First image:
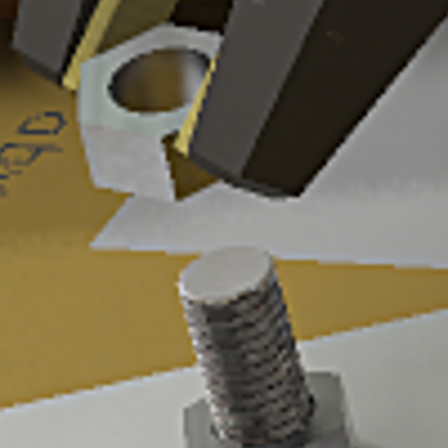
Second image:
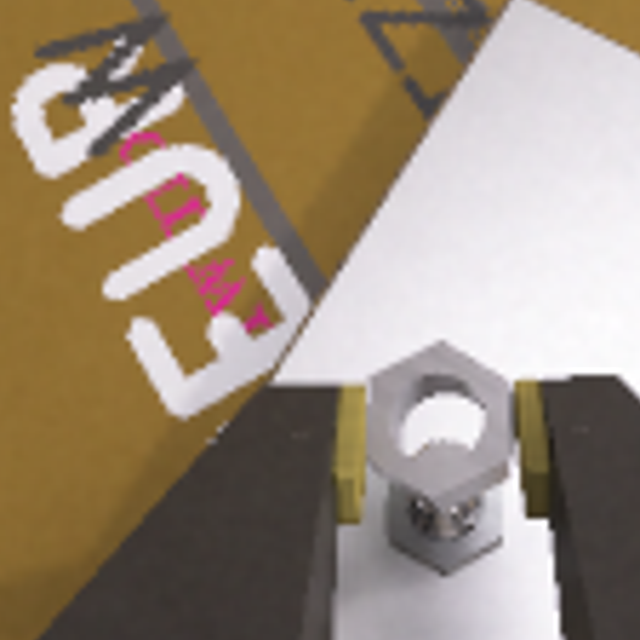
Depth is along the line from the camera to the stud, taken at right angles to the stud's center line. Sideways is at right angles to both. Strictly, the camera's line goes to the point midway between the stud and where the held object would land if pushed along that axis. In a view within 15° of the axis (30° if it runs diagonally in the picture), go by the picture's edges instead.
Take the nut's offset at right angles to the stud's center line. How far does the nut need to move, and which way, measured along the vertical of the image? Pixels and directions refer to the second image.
1 mm toward the bottom
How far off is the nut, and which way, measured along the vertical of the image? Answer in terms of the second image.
1 mm toward the top
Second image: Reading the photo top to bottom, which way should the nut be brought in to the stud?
Toward the bottom
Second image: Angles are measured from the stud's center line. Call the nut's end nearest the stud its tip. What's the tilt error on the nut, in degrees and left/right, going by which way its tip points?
7° right
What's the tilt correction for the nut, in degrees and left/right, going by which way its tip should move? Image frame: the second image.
7° left
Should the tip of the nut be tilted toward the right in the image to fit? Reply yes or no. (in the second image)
no
